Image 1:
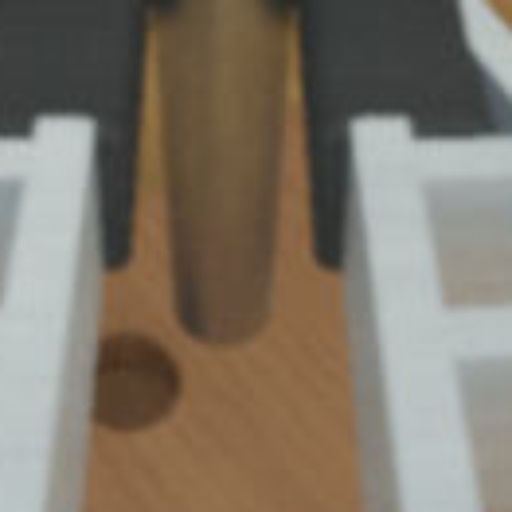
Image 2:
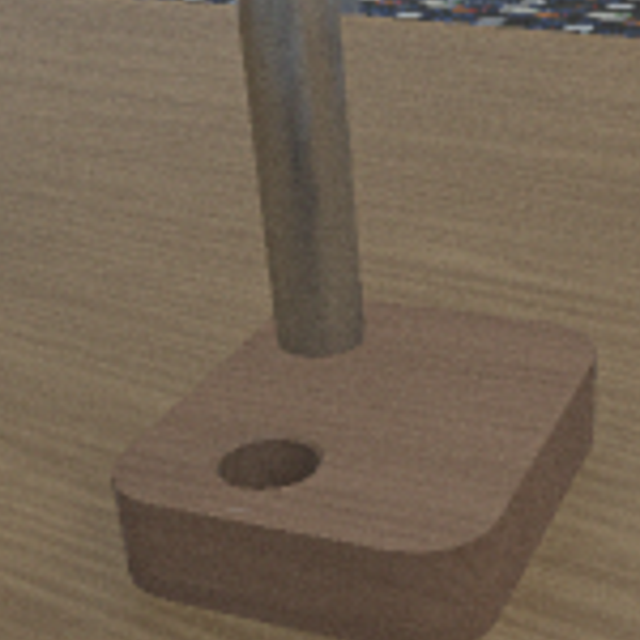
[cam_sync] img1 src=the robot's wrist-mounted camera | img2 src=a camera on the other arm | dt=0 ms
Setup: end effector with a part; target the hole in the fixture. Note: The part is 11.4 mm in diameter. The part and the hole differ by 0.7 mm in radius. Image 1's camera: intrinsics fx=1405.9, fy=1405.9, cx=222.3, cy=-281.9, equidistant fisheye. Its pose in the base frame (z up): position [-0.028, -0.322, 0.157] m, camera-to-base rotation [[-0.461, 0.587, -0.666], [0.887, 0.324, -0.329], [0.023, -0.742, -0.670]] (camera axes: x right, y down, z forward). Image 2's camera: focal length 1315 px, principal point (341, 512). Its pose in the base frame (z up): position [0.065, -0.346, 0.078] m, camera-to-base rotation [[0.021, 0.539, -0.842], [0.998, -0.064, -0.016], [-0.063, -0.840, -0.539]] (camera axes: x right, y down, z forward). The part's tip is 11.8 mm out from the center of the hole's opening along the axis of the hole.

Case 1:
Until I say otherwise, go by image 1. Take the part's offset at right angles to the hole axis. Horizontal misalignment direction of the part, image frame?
right
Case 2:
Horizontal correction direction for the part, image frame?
left
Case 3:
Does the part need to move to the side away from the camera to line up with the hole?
No
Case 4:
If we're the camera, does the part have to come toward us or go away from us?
toward us
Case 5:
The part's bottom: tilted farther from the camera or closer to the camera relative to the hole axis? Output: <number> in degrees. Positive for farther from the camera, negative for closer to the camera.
0
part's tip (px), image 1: (222, 301)
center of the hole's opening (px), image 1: (124, 378)
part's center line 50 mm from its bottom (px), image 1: (222, 63)
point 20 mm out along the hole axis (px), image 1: (118, 313)
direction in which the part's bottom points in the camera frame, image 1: [0.00, 0.74, 0.67]
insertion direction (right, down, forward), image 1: [-0.02, 0.74, 0.67]
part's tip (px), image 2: (321, 337)
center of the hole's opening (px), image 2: (268, 459)
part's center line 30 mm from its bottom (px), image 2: (297, 102)
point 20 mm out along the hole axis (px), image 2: (252, 314)
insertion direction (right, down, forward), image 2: [0.06, 0.84, 0.54]
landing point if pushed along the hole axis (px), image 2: (327, 417)
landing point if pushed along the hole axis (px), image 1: (220, 340)
